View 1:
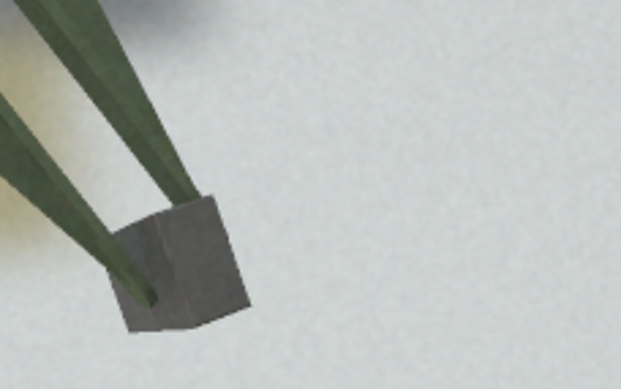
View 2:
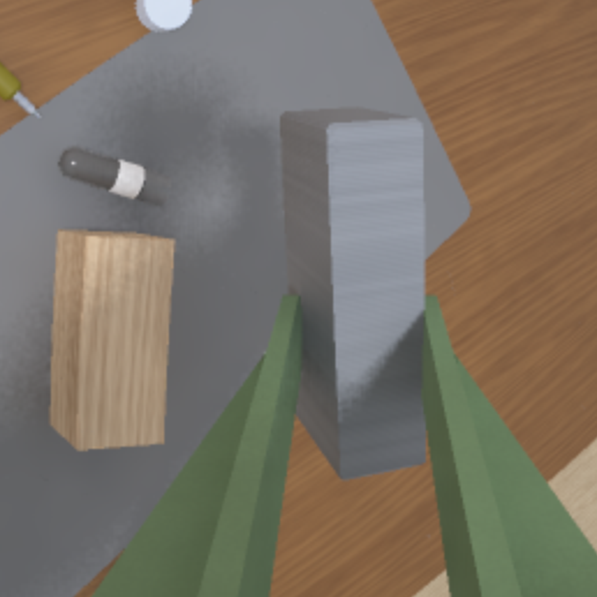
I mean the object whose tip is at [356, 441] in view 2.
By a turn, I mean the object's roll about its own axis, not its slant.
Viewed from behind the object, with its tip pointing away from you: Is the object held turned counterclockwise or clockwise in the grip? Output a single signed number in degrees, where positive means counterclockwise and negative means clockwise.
20
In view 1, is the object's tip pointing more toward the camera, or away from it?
Toward
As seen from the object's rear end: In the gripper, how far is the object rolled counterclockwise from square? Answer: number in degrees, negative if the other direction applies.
20
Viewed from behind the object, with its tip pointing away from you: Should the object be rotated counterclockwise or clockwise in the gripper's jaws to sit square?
Clockwise
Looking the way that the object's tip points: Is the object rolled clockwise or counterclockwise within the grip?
Counterclockwise
